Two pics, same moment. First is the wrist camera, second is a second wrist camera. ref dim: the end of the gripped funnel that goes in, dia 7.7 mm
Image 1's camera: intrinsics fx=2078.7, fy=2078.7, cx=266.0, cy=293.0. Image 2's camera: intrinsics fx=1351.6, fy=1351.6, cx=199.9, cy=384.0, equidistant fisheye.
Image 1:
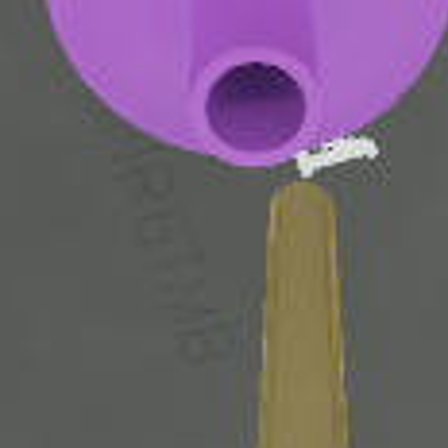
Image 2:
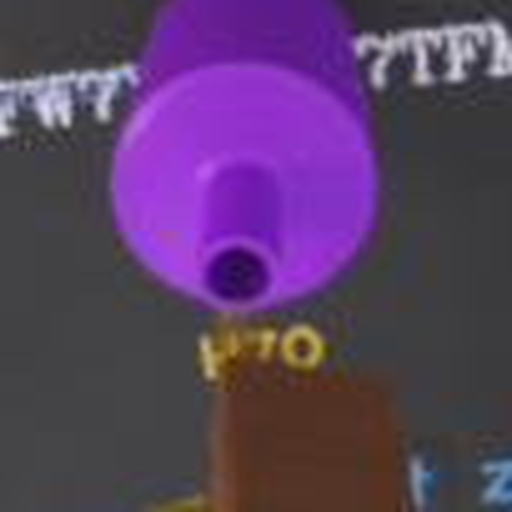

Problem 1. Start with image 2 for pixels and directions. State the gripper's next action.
Tilt the gripped funnel's back end 2 degrees to the left and 2 degrees nearer to the camera, pivoting on its leading end. Move the gripped funnel 4.1 mm further from the camera. Then guide it straight in.
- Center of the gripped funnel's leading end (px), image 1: (301, 208)
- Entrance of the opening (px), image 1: (255, 108)
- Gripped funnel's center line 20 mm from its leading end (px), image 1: (302, 325)
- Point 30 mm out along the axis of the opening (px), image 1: (261, 249)
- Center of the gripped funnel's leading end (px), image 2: (239, 318)
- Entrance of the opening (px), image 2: (237, 276)
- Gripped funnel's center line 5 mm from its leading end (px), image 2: (239, 335)
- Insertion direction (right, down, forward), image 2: [0.05, -0.52, 0.85]
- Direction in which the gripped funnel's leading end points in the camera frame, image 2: [0.01, -0.56, 0.83]
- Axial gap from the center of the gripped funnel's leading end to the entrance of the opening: 21.7 mm
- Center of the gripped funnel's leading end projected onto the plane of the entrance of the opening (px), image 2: (243, 254)
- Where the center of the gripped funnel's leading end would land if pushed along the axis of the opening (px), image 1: (294, 109)
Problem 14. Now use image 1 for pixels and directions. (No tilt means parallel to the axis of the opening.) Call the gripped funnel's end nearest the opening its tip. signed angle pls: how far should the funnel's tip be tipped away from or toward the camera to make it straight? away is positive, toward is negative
+2°
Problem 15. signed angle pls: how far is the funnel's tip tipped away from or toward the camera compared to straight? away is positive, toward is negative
-2°
